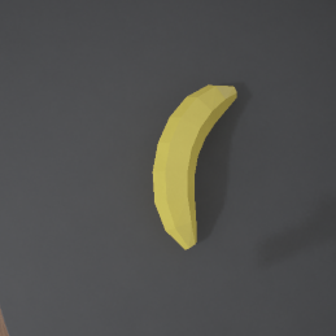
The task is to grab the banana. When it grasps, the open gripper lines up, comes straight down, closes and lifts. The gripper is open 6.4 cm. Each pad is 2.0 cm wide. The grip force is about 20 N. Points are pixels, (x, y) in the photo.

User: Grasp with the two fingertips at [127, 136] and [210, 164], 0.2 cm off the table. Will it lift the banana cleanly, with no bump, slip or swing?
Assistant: Yes.
